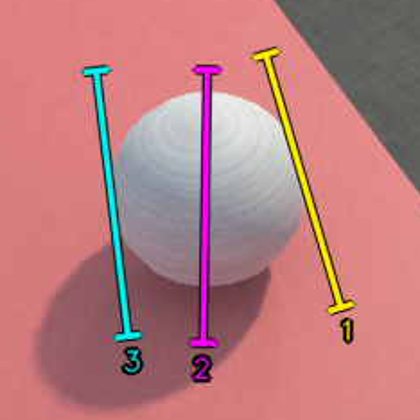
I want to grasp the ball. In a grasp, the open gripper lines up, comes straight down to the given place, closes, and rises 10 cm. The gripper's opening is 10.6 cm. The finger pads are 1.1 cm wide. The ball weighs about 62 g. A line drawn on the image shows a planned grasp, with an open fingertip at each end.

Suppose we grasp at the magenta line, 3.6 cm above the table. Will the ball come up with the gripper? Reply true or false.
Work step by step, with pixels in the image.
Open fingertips: (207, 69) and (203, 342)
Way in: clear.
The fingers overlap it by 2.2 cm from their tips.
Width at the pads: 5.5 cm
Once gripped, the pads press on it about 10° from head-on.
Weight: about 62 g
Center of mass: (208, 189), 0.1 cm horizontally from the middle of where it's gripped
The pads can hold that.
Answer: true
